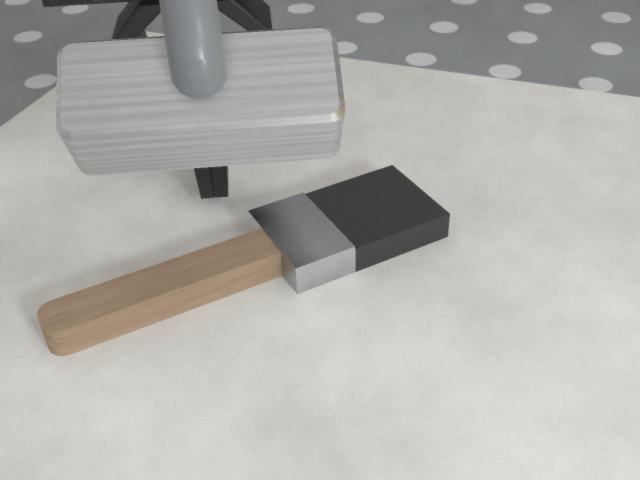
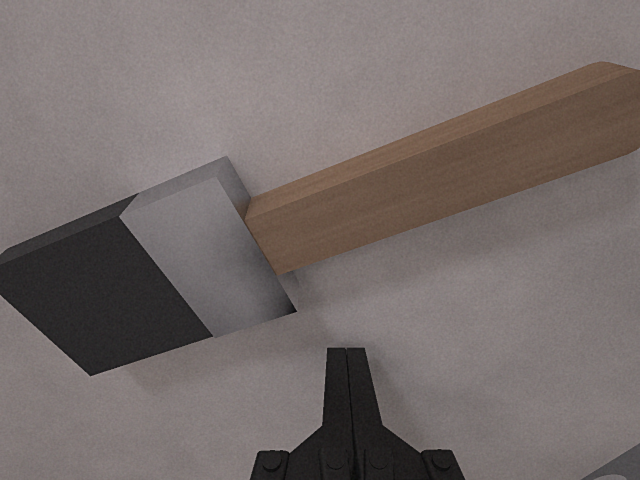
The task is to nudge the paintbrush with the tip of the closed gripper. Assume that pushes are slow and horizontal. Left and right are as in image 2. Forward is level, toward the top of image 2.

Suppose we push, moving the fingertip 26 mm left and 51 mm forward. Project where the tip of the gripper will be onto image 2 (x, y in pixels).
(253, 244)

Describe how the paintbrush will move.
It slides along with almost no turn.
